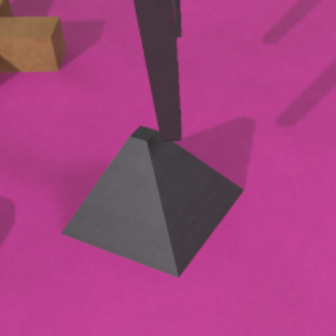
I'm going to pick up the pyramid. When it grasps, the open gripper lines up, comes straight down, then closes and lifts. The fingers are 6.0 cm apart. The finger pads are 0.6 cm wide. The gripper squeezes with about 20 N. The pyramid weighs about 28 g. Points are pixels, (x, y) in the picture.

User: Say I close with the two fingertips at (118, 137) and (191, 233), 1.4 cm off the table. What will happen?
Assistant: It slips out of the fingers as they lift.
